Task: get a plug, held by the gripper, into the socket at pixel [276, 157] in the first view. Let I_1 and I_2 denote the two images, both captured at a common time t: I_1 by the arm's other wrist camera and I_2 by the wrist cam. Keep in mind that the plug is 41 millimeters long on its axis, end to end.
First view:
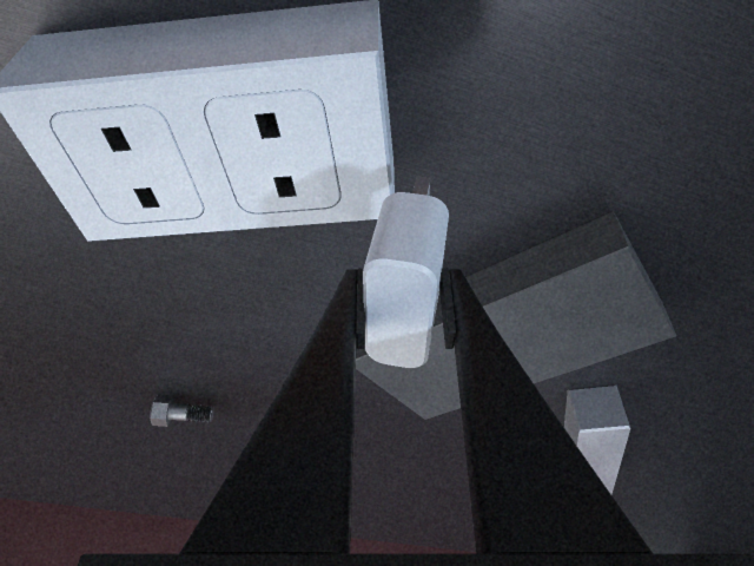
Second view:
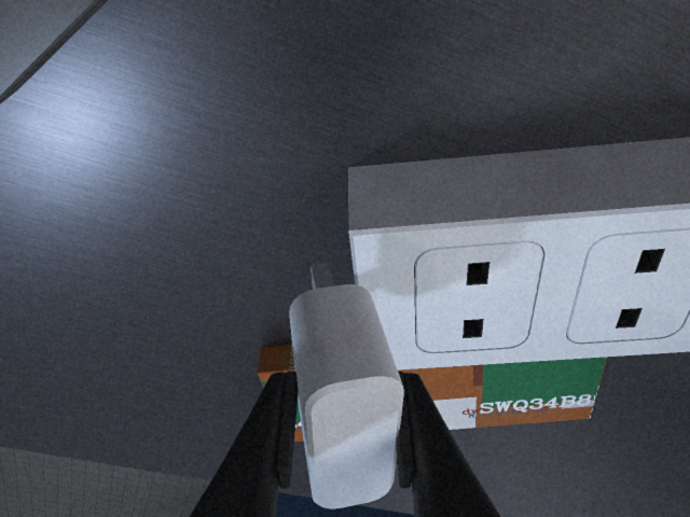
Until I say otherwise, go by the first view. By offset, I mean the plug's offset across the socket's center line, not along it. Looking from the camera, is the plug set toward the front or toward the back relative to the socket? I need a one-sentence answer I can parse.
It is set toward the back.
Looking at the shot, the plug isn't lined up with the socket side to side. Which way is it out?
Right
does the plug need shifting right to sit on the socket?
no
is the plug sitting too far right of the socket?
yes
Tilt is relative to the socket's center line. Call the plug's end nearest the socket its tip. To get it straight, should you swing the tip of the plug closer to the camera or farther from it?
farther
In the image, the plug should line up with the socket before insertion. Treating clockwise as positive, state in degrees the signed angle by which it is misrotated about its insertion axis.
+6°
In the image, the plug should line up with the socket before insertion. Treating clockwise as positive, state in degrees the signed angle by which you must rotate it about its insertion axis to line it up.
-6°
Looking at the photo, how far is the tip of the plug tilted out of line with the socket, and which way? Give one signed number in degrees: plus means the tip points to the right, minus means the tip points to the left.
11°
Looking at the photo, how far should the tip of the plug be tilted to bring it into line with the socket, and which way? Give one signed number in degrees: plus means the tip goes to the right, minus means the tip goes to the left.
-11°
